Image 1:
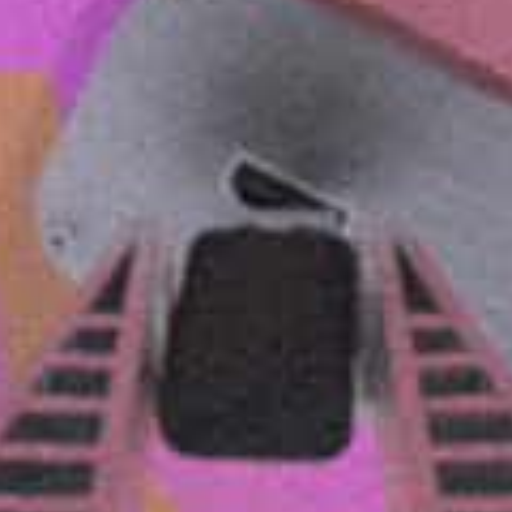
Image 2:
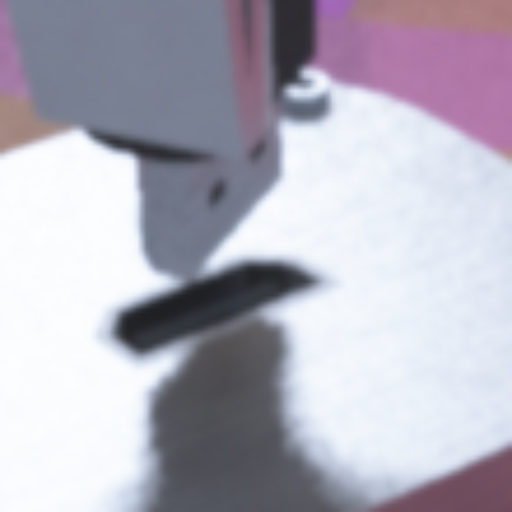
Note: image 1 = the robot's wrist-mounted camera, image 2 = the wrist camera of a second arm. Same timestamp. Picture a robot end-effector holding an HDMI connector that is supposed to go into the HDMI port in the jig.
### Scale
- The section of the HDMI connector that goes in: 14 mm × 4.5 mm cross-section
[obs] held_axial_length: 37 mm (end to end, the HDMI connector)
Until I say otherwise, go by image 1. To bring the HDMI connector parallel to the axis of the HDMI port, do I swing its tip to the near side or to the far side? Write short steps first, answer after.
Tip at (275, 226)
30 mm back along its center line: (259, 375)
If it were straight, that would be at (258, 361)
The difference has a component of 13.1 px to the far side
At about 8.77 px/mm, that's 13.1 / 8.77 = 1.5 mm
Its tail end leans asin(1.5 / 30) = 3° that way, so its tip points to the near side
So: far side

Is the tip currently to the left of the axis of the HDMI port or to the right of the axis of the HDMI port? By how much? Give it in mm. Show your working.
Tip at (275, 226), HDMI port at (285, 203)
Gap along the axis ≈ 5.0 mm
Pushed straight in, it lands at (277, 208)
Its miss has a component of 6.9 px left
Scale that way ≈ 8.41 px/mm
Offset = 6.9 / 8.41 = 0.8 mm
So: 0.8 mm left

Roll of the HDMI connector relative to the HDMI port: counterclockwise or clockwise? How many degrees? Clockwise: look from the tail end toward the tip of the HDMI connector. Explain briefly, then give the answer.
Across its tip, its midline runs from (215, 224) to (336, 227)
Matched to the HDMI port, that would run from (221, 200) to (328, 251)
So it's rolled about 27° counterclockwise
So: 27° counterclockwise

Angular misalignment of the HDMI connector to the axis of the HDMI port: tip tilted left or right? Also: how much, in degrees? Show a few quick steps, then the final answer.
Tip at (275, 226)
30 mm back along its center line: (259, 375)
If it were straight, that would be at (258, 361)
The difference has a component of 2.5 px right
At about 10.3 px/mm, that's 2.5 / 10.3 = 0.2 mm
Its tail end leans asin(0.2 / 30) = 0° that way
So: 0°
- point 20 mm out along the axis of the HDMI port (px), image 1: (276, 283)
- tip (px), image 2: (206, 225)
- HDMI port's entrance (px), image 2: (207, 302)
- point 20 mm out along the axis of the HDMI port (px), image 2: (212, 15)
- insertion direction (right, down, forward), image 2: [-0.05, 0.84, 0.53]
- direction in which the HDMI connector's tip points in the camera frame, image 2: [0.00, 0.85, 0.52]
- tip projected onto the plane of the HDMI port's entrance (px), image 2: (205, 294)

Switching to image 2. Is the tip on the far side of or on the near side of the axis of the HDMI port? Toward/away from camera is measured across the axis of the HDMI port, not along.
far side

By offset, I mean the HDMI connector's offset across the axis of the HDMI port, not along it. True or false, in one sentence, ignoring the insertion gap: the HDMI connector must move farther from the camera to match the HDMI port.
False, it must not move farther from the camera.
